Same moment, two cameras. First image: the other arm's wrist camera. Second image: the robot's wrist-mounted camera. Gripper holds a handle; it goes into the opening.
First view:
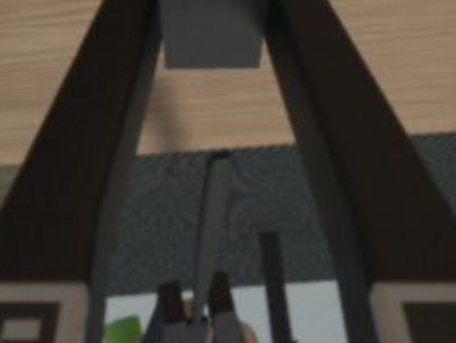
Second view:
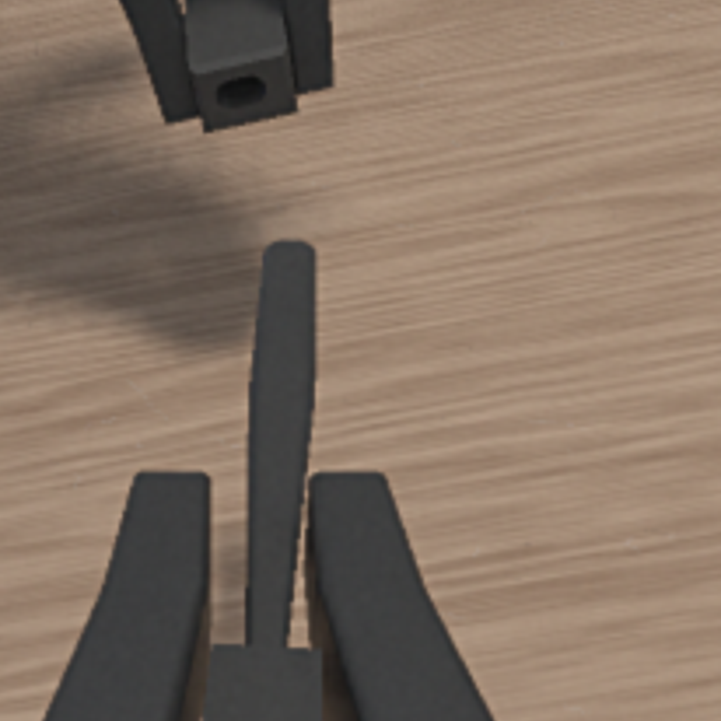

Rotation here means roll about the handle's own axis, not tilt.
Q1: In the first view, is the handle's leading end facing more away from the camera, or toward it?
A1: toward
